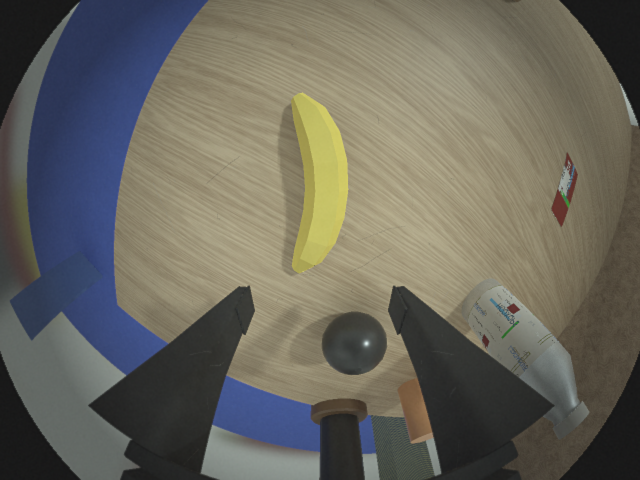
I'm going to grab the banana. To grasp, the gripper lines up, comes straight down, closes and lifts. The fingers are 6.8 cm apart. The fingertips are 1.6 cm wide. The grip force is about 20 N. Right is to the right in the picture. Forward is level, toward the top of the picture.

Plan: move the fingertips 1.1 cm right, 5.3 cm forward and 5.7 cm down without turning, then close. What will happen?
It's held firmly, and lifts cleanly.

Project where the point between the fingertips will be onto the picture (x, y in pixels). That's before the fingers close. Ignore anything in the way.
[338, 175]

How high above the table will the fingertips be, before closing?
0.7 cm

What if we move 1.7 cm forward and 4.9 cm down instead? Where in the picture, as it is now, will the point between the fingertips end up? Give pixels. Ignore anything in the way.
[321, 232]

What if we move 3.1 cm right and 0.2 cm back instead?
[384, 302]

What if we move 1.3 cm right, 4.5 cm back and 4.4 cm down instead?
[338, 311]

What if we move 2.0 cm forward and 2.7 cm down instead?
[321, 240]

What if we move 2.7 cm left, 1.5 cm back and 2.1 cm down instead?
[276, 297]

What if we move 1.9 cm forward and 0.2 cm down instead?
[321, 263]

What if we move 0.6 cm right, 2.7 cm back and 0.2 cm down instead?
[332, 335]

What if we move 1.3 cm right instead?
[347, 300]
